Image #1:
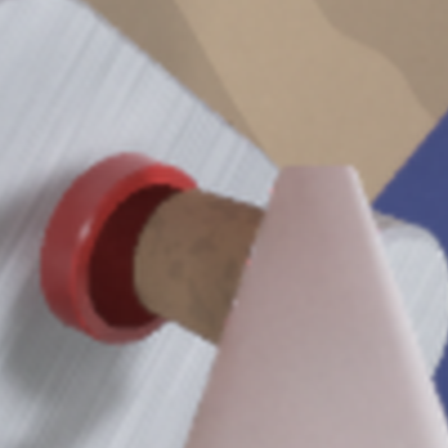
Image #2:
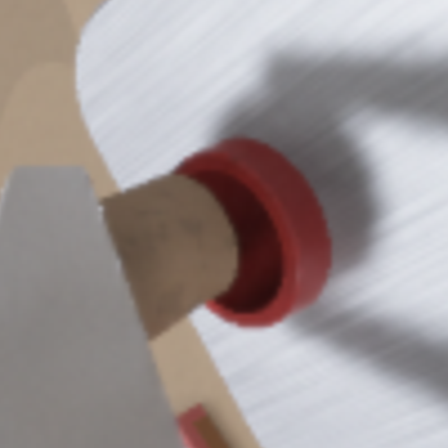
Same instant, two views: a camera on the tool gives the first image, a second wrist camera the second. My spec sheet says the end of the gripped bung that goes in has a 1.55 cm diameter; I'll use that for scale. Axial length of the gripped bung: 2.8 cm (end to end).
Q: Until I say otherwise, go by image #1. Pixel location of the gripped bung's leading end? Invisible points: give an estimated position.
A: (183, 252)

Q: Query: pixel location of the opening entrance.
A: (145, 257)

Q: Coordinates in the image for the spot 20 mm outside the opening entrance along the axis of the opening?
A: (288, 320)

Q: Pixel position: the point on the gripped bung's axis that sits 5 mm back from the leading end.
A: (217, 266)

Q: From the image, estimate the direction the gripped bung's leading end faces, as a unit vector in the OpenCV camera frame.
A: [-0.75, -0.27, 0.60]

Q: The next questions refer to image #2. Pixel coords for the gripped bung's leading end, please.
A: (187, 235)

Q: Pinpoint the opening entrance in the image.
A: (225, 242)

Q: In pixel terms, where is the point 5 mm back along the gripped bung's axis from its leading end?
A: (153, 253)

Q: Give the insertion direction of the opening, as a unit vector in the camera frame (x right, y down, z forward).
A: [0.74, -0.33, 0.58]

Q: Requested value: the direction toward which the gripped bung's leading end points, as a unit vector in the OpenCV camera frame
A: [0.72, -0.36, 0.59]

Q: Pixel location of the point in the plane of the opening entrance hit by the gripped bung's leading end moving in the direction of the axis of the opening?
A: (201, 228)

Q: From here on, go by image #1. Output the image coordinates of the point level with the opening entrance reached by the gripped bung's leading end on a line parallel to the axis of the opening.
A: (169, 246)

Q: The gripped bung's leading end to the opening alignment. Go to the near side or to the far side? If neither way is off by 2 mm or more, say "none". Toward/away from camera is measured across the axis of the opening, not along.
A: near side

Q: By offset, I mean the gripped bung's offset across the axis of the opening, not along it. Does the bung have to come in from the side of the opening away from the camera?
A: Yes

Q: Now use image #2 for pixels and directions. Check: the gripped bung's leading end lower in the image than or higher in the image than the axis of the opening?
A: higher

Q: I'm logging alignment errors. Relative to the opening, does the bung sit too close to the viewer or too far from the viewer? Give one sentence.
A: It sits too far from the viewer.

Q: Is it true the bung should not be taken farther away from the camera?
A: Yes
